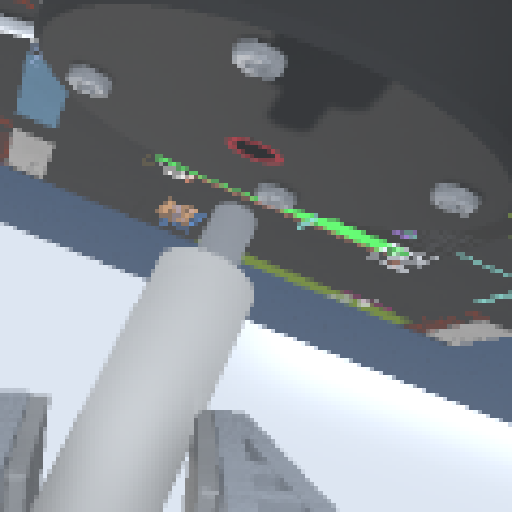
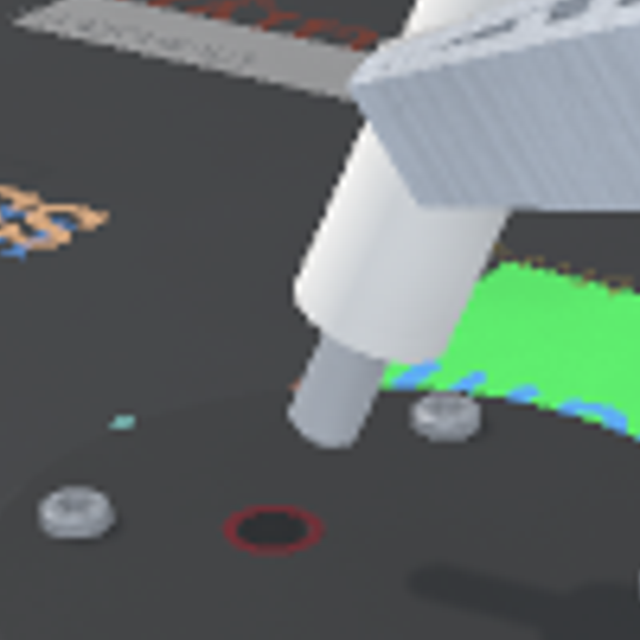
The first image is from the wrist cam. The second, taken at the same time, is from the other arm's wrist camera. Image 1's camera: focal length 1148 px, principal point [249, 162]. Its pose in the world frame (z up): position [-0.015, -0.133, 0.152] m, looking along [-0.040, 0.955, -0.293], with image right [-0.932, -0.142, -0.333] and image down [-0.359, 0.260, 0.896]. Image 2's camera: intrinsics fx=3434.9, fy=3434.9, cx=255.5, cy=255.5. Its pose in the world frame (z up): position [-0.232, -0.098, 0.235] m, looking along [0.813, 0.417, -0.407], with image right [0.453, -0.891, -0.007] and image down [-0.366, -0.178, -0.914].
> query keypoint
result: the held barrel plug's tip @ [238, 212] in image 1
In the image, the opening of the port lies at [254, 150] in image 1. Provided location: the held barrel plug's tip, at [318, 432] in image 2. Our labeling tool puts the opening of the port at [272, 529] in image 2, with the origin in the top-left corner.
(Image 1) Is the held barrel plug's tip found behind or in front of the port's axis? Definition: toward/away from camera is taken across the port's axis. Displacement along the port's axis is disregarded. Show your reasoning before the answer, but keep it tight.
Image 1: tip at [238, 212], port at [254, 150]
Image 2: tip at [318, 432], port at [272, 529]
Let g be the gap along the axis, d the offset away from image 1's camera, and s the offset to the right in image 1
s ≈ 0.8 mm
In image 1 it looks 8.0 mm out along the axis: 0.95 g + 0.3 d = 8.0
In image 2 it looks 3.6 mm across the axis (right is positive): -0.91 d - 0.41 s = 3.6
Solving: g = 9.8 mm, d = -4.3 mm
Final answer: in front

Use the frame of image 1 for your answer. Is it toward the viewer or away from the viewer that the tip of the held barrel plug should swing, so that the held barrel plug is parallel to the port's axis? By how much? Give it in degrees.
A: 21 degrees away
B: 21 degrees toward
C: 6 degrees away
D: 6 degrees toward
B

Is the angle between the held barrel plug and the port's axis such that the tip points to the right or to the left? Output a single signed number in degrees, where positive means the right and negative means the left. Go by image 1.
4
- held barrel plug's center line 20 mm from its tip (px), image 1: [176, 342]
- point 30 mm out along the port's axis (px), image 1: [173, 368]
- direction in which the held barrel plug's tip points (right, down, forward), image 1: [0.34, -0.71, 0.61]
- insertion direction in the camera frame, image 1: [0.33, -0.90, 0.29]
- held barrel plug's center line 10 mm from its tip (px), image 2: [366, 326]
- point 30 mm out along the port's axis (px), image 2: [270, 175]
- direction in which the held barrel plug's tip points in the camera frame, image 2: [-0.35, 0.82, 0.46]
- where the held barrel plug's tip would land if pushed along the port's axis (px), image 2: [318, 544]
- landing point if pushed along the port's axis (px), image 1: [263, 143]

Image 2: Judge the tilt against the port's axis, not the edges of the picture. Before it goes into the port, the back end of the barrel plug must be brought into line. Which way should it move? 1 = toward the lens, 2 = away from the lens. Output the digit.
2
